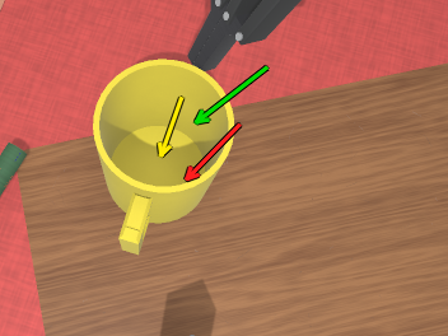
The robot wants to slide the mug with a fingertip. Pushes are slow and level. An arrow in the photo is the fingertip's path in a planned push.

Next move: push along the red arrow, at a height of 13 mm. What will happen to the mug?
It slides, and turns clockwise by about 10° (seen from above).
